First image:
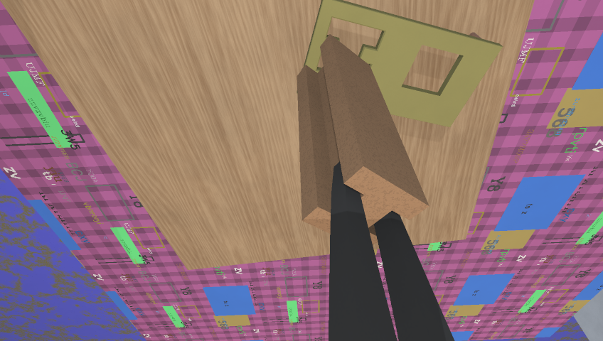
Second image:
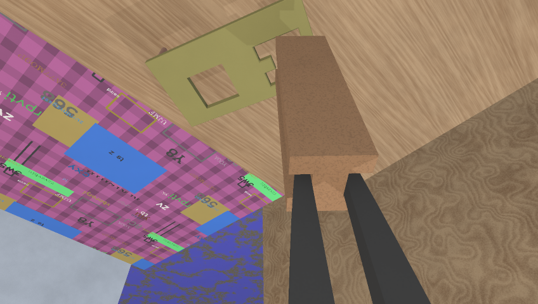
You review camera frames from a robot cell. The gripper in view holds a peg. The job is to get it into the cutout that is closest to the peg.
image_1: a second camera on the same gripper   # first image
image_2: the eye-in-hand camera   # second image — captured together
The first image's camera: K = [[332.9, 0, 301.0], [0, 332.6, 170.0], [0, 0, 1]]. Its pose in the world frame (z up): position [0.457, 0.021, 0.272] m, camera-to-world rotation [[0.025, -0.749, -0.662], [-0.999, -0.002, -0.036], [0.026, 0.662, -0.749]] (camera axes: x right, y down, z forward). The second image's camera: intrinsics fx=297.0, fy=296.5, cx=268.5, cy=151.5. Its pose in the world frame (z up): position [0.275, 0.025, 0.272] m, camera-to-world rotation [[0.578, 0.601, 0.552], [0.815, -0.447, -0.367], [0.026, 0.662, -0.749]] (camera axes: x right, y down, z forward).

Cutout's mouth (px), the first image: (349, 51)
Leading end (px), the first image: (333, 70)
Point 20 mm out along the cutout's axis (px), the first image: (353, 63)
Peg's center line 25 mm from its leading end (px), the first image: (337, 89)
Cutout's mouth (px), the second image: (283, 59)
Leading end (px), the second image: (298, 59)
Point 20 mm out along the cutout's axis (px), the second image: (285, 70)
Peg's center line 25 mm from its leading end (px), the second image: (302, 75)
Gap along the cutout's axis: 23.5 mm
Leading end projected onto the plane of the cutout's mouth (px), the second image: (295, 46)
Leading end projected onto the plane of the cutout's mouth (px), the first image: (329, 56)

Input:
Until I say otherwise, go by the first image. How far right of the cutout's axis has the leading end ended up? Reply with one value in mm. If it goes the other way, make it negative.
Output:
-13.7

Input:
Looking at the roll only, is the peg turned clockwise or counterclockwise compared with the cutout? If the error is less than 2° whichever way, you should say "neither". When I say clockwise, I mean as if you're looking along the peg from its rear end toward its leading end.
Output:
Clockwise

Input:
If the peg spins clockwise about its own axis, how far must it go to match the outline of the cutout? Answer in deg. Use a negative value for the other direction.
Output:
-22
